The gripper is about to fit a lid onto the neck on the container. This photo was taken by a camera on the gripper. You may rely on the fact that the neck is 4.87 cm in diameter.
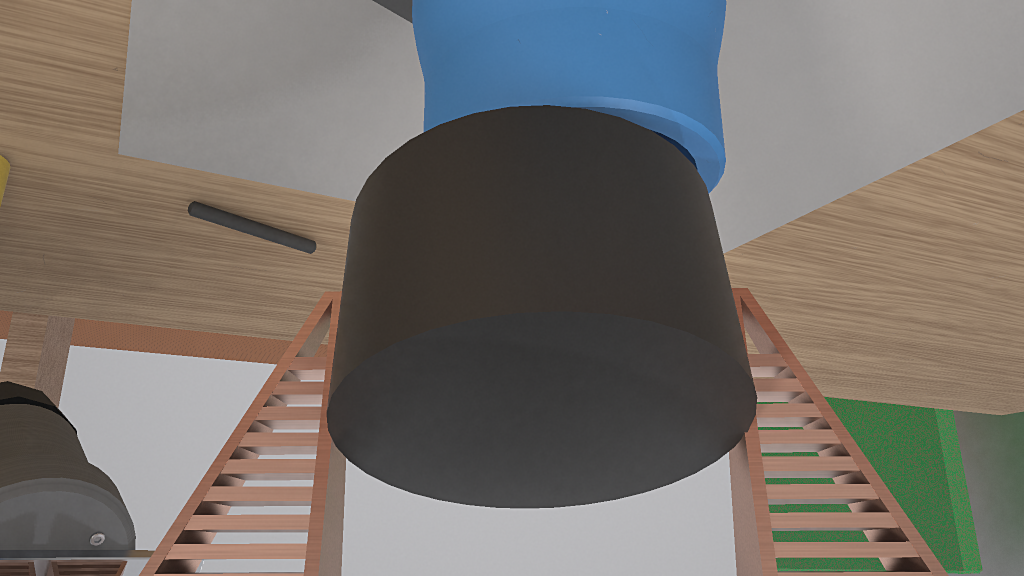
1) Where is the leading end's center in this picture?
[531, 242]
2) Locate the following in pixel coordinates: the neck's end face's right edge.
[717, 180]
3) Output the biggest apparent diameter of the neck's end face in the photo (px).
291 px
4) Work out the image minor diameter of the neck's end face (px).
132 px
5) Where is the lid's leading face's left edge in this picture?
[355, 252]
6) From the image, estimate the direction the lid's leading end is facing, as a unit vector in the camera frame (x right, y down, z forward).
[-0.02, -0.81, 0.59]
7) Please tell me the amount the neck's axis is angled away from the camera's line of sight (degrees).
64°
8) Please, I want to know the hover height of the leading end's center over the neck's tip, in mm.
13.8 mm
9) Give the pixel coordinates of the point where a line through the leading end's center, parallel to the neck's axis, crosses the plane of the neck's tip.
[530, 158]
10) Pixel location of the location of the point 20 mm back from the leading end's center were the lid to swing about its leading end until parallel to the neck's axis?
[533, 376]
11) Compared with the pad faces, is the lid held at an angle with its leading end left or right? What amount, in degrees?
Left, 2°
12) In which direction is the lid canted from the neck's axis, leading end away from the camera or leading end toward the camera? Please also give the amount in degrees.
Away, 17°
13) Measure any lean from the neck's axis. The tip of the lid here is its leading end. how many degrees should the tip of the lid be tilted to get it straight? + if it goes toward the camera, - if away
+17°
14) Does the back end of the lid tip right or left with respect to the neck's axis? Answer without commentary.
Right
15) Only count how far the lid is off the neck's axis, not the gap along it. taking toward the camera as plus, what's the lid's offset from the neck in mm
+9.4 mm
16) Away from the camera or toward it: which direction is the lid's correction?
Away from the camera.
